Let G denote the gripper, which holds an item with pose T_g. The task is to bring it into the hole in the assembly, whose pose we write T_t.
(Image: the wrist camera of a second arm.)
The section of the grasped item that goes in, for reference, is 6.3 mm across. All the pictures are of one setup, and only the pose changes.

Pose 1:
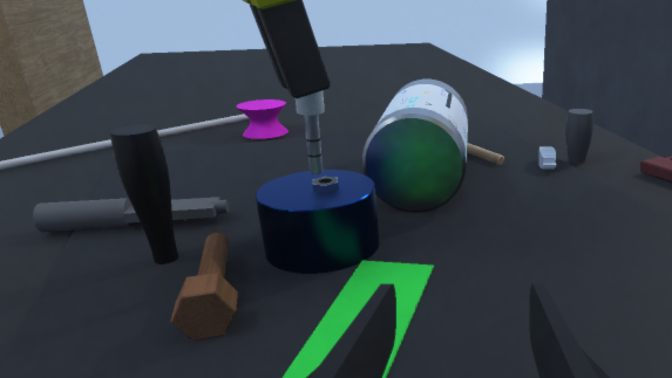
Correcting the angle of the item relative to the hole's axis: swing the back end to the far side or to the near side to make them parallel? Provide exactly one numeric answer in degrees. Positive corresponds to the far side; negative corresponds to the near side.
+2

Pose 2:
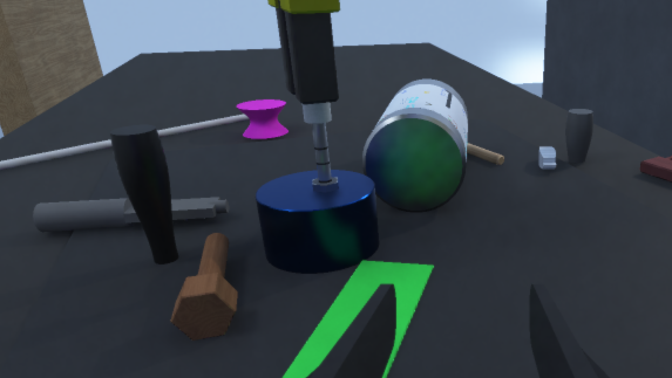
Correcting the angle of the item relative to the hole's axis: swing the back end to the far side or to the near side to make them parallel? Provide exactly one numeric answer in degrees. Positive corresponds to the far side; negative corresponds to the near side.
0

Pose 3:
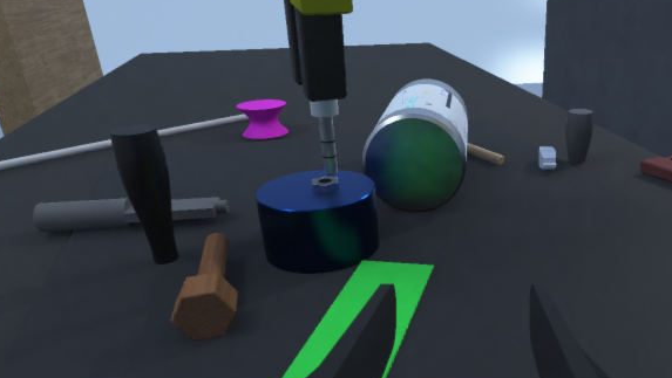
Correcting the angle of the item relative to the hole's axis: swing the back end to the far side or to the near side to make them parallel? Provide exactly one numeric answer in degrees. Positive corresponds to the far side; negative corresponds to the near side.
+3

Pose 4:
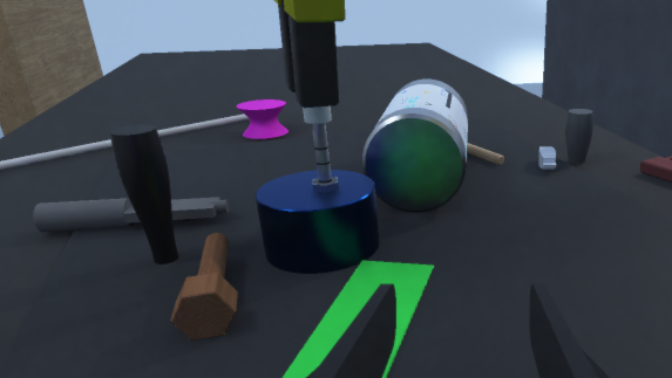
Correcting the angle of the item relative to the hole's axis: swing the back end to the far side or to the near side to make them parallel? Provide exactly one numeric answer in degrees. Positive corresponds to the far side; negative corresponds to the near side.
0

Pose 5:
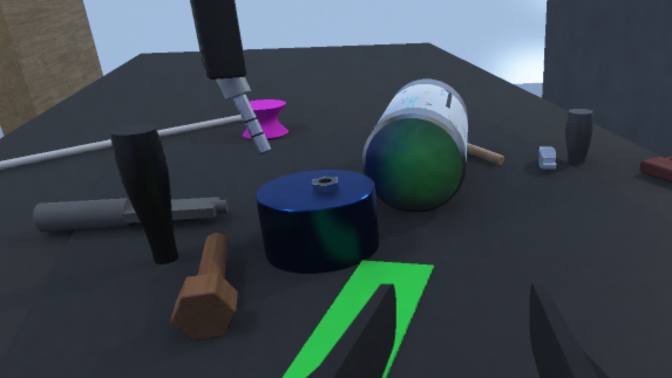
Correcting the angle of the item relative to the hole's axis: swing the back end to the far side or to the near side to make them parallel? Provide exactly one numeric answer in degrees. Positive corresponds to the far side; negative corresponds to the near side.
-15

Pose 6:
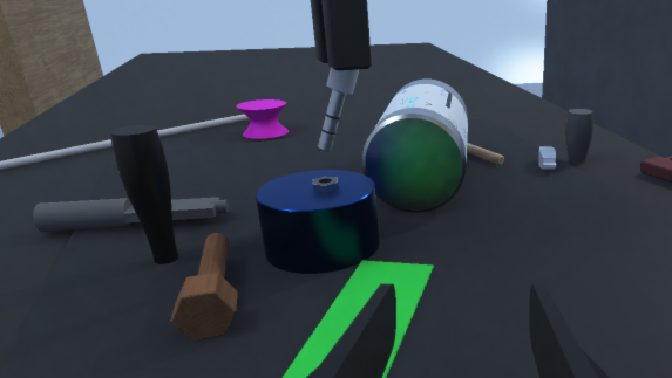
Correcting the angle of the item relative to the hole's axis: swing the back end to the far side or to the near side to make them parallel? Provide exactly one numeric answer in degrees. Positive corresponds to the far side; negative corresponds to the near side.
-2

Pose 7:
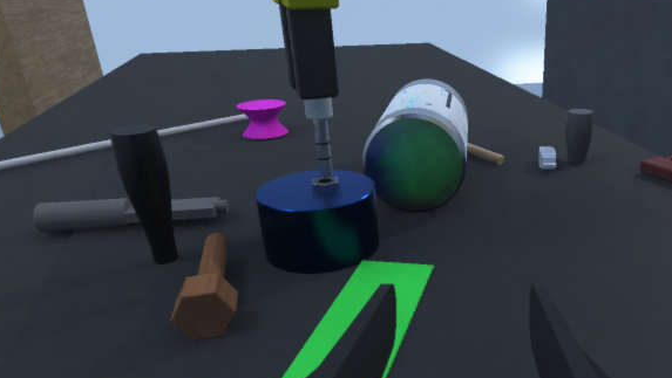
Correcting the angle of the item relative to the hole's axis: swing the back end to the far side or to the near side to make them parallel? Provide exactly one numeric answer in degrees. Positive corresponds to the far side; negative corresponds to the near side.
0

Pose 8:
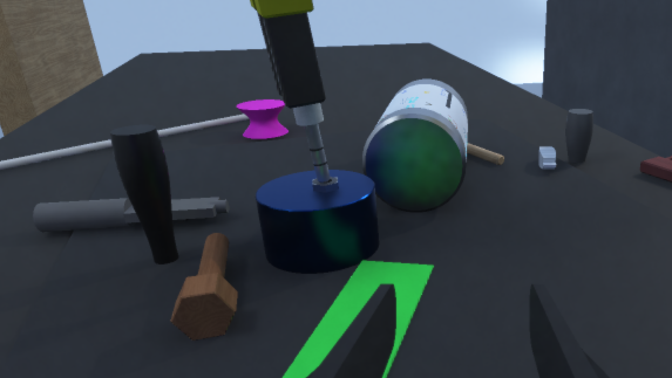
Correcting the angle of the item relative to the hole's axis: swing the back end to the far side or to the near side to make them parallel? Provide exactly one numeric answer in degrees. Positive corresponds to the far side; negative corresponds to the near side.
+1
